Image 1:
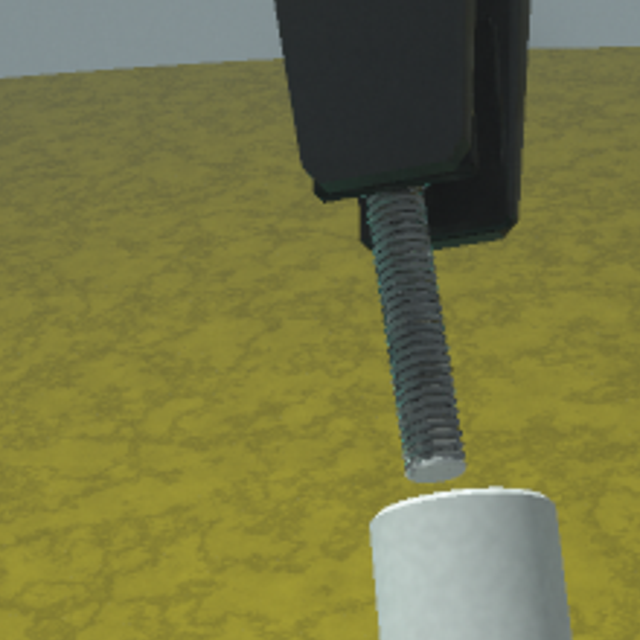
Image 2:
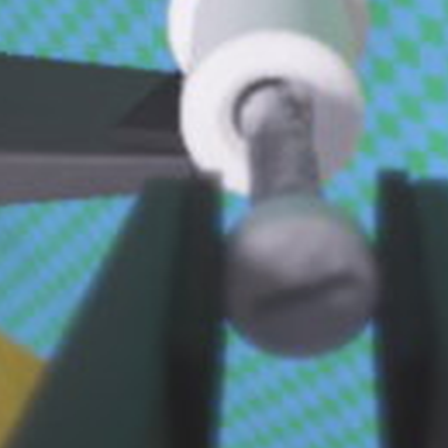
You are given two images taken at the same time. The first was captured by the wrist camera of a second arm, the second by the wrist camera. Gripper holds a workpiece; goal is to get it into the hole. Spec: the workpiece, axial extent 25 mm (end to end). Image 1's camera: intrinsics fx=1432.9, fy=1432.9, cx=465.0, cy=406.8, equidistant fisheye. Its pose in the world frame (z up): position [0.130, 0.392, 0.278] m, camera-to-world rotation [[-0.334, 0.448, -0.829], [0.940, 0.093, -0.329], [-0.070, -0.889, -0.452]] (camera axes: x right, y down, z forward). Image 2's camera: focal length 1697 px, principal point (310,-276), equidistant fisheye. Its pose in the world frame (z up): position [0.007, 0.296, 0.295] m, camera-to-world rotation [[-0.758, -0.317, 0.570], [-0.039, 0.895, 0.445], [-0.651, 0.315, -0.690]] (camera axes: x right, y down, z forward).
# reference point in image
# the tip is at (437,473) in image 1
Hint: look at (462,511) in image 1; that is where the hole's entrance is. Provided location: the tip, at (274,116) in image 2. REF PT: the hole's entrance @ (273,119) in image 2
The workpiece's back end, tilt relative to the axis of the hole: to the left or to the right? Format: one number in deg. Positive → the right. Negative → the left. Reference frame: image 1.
-3
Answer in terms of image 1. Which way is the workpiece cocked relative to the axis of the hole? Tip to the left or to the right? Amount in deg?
right, 3 degrees
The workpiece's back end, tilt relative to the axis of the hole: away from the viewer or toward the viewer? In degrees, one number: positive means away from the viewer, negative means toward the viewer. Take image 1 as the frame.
+3
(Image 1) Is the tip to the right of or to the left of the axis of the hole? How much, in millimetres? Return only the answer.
left, 1 mm
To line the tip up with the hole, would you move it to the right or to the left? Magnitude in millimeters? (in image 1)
right, 1 mm
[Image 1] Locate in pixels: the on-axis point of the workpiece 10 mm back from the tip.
(414,326)
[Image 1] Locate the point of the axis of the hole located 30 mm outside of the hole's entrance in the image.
(417,85)
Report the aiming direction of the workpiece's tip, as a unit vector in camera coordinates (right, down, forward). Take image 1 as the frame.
[0.15, 0.92, -0.35]
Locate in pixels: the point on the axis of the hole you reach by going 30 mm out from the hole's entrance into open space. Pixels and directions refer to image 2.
(282,372)
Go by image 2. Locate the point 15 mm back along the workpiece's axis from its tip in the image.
(288,212)
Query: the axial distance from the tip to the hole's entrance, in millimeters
3 mm
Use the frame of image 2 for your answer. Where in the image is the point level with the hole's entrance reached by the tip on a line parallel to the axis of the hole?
(274,99)
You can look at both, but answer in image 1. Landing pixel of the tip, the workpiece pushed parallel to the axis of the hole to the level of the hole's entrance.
(441,515)
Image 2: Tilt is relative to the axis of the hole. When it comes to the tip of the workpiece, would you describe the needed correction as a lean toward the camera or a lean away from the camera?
Toward
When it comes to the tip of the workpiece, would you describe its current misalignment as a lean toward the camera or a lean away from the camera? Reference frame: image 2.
Away
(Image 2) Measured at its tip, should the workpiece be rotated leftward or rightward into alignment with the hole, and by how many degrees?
Rightward, 2°
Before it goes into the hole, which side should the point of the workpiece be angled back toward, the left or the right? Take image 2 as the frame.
It should be angled back toward the right.
